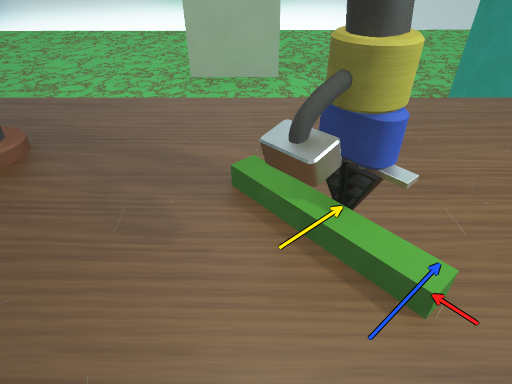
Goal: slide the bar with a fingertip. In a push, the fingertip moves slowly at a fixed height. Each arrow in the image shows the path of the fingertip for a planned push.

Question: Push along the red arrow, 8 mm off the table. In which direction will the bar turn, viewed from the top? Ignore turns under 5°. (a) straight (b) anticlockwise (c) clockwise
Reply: a

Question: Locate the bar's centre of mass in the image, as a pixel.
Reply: [320, 218]
